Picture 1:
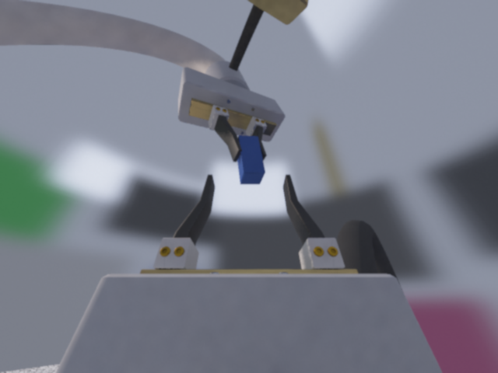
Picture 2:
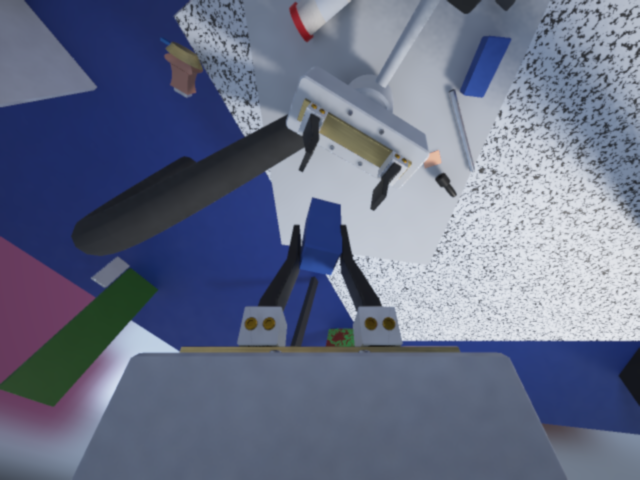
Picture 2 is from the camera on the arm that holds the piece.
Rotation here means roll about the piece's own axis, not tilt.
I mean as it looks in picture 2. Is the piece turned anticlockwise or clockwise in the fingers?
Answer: clockwise
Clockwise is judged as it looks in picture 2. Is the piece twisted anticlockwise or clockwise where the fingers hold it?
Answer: clockwise
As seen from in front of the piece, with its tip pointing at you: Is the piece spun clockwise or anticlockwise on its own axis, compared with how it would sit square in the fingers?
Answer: anticlockwise
